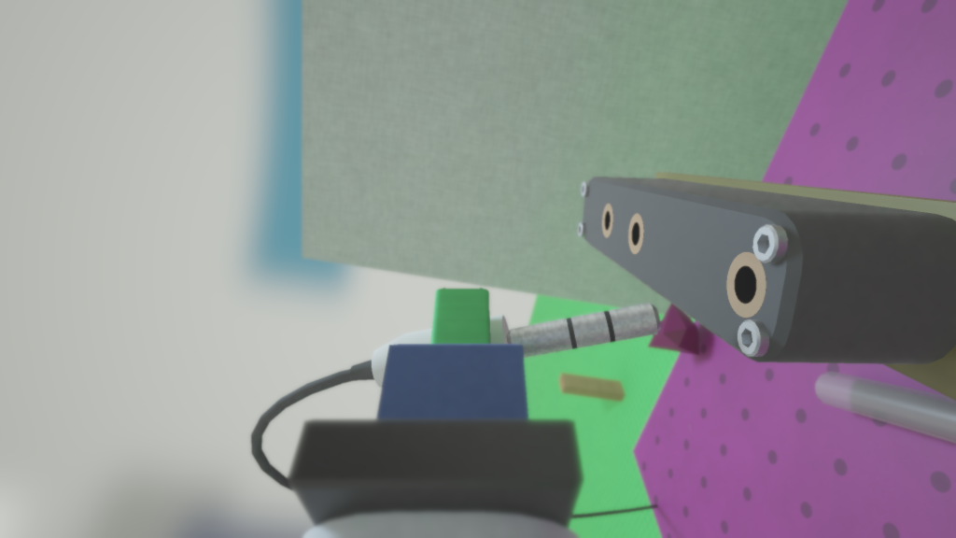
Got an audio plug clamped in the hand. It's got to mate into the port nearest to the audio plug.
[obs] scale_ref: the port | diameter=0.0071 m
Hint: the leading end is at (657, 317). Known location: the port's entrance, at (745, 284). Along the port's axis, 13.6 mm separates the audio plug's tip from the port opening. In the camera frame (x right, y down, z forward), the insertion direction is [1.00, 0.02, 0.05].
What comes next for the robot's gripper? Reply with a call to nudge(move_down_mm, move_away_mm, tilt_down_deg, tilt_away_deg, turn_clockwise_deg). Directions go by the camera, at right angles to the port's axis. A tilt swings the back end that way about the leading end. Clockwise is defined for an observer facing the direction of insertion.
nudge(-6.6, -6.8, -12, -12, 0)
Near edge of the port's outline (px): (757, 284)
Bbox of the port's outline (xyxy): [734, 265, 757, 303]
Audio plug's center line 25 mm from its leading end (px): (532, 340)
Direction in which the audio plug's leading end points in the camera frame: [0.97, -0.20, -0.15]
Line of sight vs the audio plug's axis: 80°
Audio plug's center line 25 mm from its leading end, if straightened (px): (531, 315)
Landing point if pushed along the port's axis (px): (725, 318)
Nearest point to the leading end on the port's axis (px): (673, 283)
